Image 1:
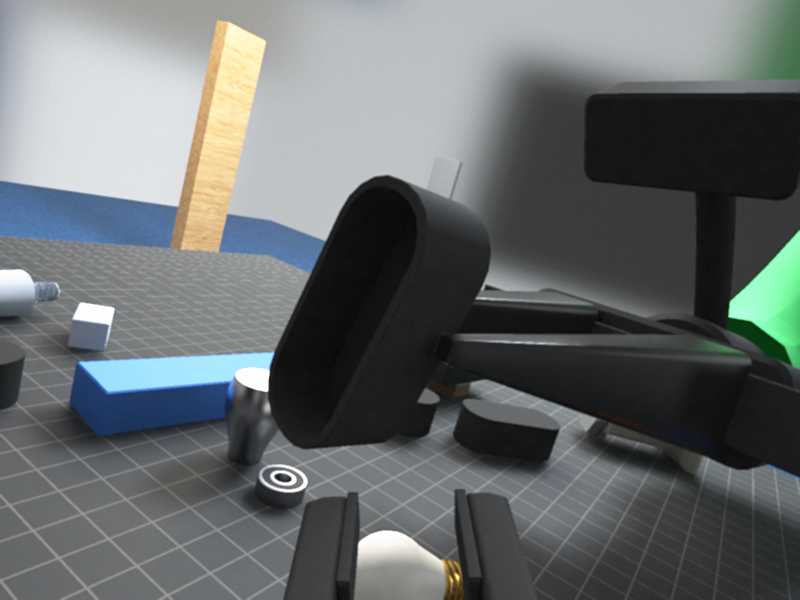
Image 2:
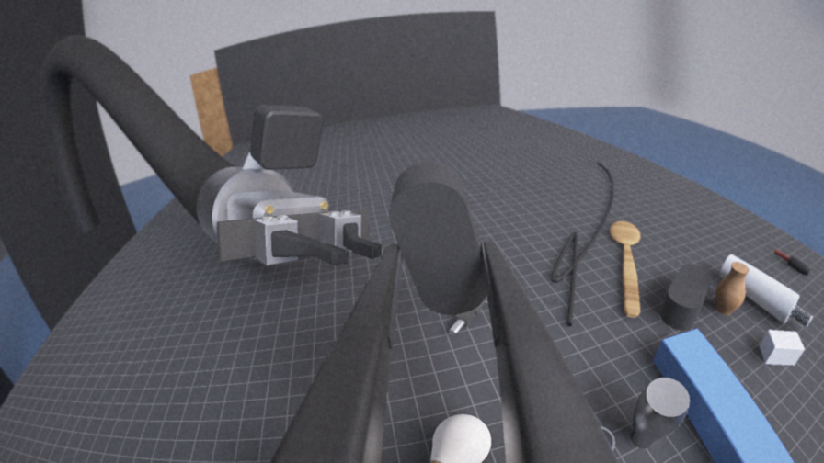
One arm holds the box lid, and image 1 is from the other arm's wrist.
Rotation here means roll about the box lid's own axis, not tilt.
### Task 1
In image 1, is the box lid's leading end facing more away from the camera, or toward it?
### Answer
toward
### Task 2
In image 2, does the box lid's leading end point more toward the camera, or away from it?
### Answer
away
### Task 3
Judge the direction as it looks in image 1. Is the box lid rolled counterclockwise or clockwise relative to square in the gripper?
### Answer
clockwise
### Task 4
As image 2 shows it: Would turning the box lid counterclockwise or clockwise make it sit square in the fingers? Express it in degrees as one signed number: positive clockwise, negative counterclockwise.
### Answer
14
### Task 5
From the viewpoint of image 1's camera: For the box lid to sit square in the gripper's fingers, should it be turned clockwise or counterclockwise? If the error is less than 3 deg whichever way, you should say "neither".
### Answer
counterclockwise
